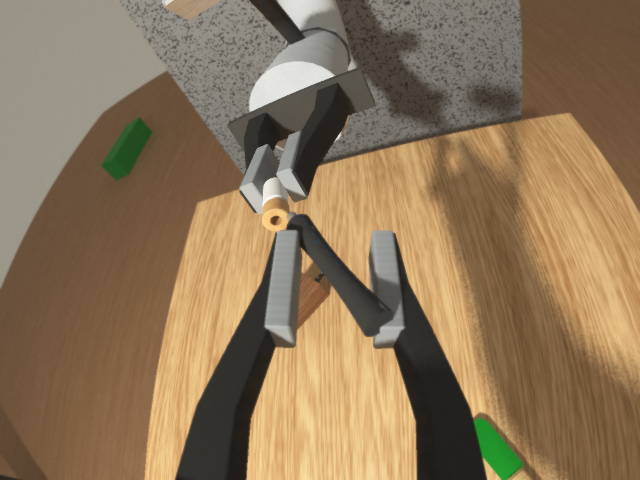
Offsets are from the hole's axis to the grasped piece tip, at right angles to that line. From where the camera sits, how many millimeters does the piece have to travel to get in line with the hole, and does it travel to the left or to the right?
5 mm, to the left

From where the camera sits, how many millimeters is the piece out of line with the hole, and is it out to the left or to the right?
5 mm, to the right

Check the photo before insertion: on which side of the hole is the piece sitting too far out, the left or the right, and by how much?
The right, 5 mm

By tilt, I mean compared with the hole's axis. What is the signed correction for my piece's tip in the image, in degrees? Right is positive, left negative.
21°

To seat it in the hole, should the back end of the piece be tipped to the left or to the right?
left

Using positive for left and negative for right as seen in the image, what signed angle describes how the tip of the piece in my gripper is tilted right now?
21°

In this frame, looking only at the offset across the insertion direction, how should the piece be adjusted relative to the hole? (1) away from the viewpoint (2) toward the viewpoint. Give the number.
1

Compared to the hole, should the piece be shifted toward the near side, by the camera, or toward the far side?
Toward the far side, 2 mm.

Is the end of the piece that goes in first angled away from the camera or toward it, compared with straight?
away
